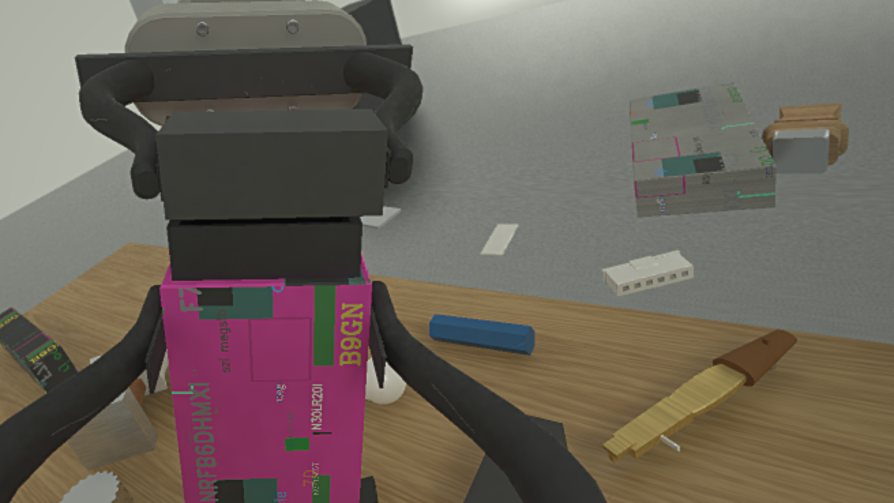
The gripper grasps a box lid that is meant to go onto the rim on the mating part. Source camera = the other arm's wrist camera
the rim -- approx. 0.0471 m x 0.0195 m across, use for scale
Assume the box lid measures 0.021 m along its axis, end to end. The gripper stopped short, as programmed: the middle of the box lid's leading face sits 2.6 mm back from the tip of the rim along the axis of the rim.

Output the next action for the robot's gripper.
Shift the box lid 2.3 mm left. Then guide it straight on.
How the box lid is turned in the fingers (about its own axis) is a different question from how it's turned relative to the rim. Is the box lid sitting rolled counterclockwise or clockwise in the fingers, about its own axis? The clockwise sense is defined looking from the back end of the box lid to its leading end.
clockwise
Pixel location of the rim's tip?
[265, 210]
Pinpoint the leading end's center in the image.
[274, 200]
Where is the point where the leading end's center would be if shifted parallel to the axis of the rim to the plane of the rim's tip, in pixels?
[274, 210]
